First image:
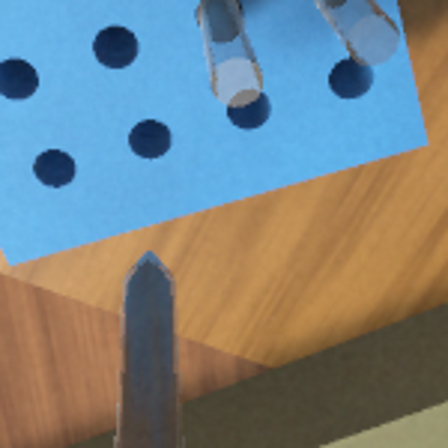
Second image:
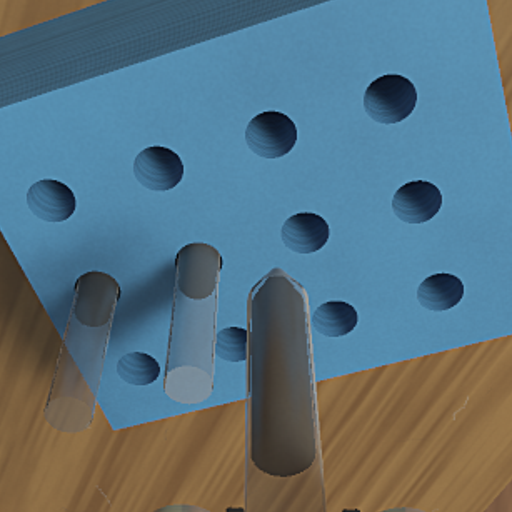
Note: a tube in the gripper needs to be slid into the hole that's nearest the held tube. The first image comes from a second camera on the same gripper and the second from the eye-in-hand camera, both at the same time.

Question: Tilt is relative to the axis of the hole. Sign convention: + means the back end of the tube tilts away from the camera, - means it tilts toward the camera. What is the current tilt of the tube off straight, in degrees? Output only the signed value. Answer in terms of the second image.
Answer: -3.0

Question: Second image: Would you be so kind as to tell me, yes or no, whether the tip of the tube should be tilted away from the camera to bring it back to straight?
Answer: No
